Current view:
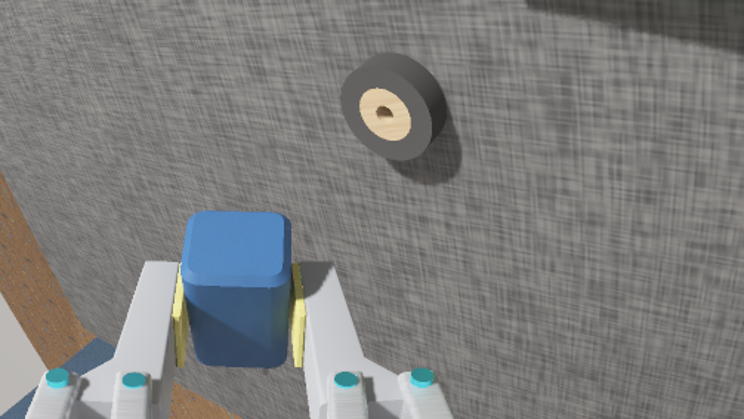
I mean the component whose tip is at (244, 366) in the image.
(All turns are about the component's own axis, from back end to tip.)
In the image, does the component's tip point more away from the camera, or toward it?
Away
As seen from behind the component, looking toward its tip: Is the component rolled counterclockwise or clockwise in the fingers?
Clockwise
